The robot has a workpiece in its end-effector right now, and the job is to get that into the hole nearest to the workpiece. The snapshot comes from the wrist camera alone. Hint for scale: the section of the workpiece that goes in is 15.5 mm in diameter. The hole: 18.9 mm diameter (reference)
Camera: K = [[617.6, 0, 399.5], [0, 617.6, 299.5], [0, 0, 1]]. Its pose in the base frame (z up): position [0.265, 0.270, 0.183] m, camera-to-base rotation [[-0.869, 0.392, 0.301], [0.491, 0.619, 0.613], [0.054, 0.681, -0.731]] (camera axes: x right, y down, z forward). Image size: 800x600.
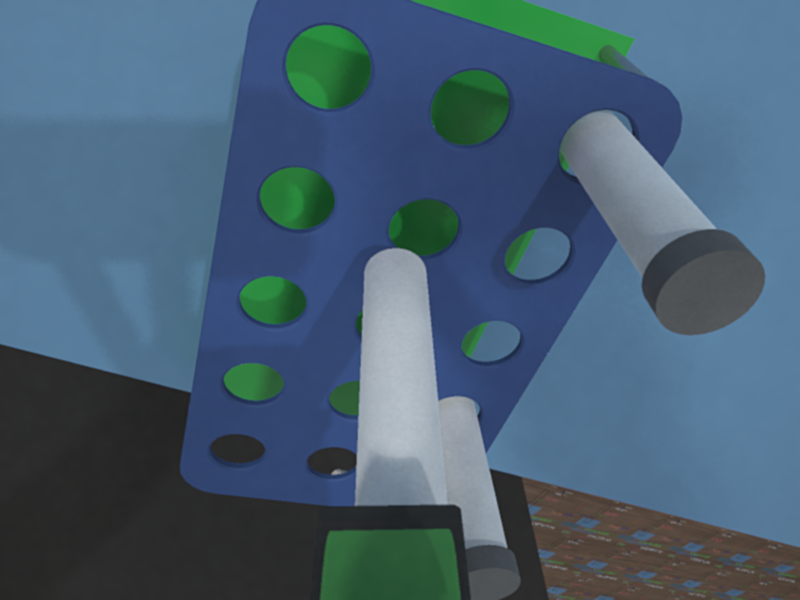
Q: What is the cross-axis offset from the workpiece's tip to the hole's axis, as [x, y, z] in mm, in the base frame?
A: [-9.4, 0.9, -0.5]
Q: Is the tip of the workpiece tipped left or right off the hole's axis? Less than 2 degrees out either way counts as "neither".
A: right
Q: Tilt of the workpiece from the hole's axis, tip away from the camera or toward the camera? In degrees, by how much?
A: away, 1 degree
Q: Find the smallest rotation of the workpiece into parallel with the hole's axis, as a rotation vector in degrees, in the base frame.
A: [-2, -3, 0]
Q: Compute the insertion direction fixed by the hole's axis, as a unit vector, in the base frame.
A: [0.06, 0.05, -1.00]
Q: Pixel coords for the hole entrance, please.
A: (424, 232)
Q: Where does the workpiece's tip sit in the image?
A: (395, 271)
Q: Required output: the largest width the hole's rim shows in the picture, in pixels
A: 71 px
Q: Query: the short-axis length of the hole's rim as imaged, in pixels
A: 60 px
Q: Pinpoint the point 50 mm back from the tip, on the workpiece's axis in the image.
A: (399, 426)
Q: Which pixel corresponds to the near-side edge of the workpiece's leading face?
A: (391, 249)
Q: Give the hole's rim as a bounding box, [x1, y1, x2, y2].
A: [389, 200, 459, 261]
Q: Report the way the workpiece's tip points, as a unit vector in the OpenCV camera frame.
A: [-0.02, -0.62, 0.78]
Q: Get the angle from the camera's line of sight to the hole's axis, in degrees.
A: 33 degrees
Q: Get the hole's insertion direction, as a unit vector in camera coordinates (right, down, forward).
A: [-0.08, -0.62, 0.78]
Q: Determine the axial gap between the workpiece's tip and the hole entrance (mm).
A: 12 mm
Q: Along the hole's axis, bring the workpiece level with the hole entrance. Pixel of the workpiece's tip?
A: (392, 245)
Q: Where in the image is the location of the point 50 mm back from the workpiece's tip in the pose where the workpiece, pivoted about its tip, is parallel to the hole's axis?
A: (414, 426)
